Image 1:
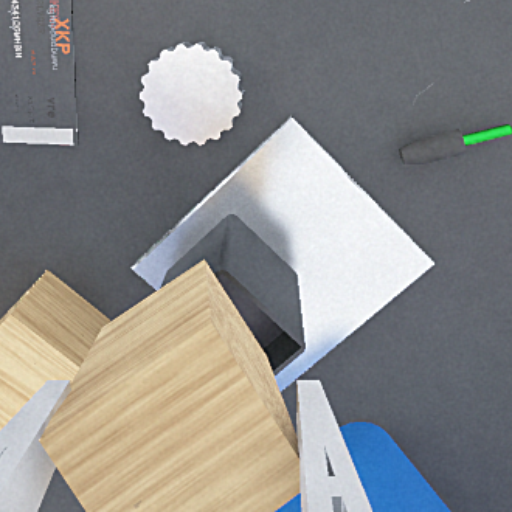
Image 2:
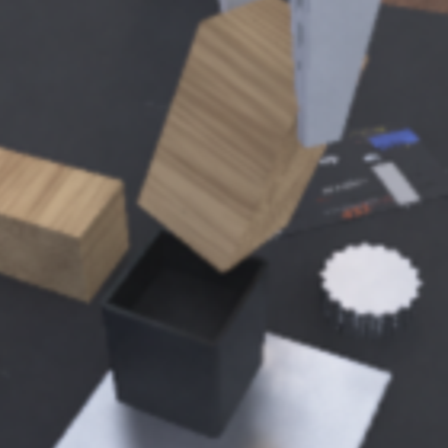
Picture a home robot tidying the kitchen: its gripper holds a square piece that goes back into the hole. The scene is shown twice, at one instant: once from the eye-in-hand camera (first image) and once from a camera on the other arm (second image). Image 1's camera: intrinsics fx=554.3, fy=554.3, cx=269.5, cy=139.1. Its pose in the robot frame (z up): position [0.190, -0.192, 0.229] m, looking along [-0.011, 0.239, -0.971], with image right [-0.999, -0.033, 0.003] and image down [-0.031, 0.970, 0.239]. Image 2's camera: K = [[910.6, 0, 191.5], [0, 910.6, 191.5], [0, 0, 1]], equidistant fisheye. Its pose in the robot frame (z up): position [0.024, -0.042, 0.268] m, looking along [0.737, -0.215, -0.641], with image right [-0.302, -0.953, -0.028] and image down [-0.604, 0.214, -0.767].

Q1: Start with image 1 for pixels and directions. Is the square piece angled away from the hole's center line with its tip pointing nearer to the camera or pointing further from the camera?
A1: further
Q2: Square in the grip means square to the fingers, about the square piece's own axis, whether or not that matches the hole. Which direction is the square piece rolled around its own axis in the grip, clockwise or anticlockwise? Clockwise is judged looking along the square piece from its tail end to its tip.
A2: anticlockwise
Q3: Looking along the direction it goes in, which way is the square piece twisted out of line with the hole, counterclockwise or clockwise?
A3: It's twisted 13° clockwise out of line.
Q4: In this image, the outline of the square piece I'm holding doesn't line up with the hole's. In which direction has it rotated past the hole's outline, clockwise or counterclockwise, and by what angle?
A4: Clockwise, 13°.
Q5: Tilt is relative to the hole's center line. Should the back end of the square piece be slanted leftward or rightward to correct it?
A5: It should be slanted leftward.
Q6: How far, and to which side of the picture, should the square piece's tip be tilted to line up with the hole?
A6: 4° to the right
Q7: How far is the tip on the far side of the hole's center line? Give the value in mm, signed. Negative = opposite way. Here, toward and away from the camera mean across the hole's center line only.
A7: -10.1
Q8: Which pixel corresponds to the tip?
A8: (186, 341)
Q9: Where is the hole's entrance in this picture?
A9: (222, 346)
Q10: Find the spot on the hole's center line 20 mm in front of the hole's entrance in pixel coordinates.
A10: (216, 391)
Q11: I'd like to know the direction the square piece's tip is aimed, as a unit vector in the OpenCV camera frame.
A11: [-0.14, 0.04, 0.99]
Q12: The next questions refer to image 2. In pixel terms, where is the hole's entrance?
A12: (186, 282)
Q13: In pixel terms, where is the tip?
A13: (214, 214)
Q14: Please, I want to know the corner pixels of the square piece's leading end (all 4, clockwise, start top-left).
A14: (137, 203), (205, 162), (286, 224), (223, 272)
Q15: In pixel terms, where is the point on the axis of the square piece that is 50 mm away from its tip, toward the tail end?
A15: (272, 75)
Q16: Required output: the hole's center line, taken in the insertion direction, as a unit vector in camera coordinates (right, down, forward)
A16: [0.03, 0.77, 0.64]
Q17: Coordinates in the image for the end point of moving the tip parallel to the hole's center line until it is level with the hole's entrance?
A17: (214, 253)
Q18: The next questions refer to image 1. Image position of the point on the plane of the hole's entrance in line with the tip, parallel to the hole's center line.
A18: (193, 311)
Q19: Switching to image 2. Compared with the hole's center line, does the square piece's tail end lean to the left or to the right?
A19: right
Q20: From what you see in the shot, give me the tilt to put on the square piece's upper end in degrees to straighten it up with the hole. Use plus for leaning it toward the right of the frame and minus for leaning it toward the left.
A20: -18°
